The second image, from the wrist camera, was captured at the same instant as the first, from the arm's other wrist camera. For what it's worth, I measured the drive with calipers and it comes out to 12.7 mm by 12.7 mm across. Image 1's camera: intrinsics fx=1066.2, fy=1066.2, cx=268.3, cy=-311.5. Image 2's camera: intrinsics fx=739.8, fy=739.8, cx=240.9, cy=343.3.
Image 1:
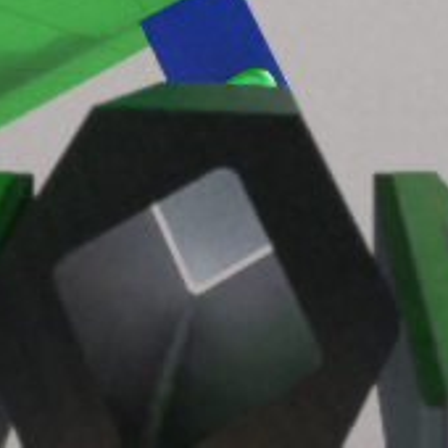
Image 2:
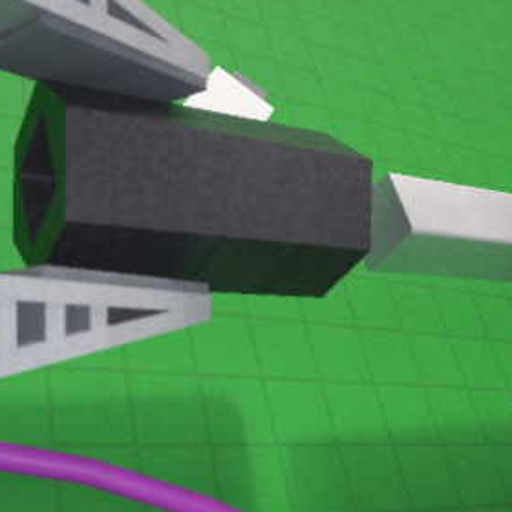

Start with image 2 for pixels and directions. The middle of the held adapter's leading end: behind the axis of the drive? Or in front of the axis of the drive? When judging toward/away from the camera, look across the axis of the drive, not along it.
behind
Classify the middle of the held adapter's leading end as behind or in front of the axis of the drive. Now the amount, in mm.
1.4 mm behind
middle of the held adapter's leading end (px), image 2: [324, 215]
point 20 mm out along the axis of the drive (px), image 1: [210, 233]
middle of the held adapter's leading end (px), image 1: [219, 203]
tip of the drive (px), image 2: [377, 222]
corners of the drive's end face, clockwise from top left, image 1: [145, 178], [243, 123], [294, 229], [195, 287]
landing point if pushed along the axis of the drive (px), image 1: [223, 190]
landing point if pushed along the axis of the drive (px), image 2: [372, 221]
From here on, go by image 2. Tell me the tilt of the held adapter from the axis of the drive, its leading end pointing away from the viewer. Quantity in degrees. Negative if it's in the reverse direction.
0
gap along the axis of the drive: 10.6 mm
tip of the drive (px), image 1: [219, 203]
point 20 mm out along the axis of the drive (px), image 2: [283, 211]
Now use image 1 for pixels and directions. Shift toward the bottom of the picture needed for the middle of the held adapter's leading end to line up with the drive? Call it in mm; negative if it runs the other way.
1.4
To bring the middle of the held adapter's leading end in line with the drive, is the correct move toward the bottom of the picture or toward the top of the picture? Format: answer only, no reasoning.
down
